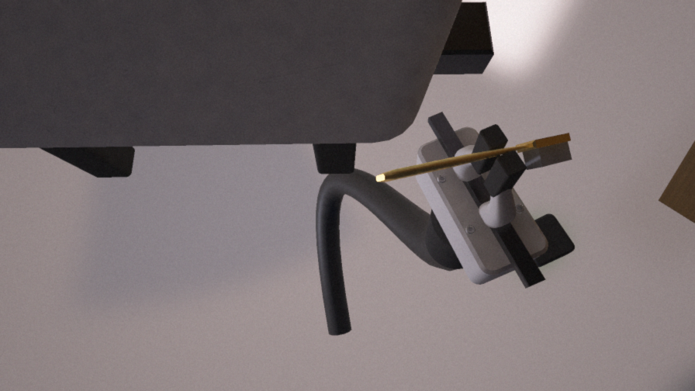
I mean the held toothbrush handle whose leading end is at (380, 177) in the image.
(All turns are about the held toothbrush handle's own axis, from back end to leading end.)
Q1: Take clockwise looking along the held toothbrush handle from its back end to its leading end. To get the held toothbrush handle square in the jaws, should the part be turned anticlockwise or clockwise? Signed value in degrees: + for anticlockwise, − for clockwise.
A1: -25
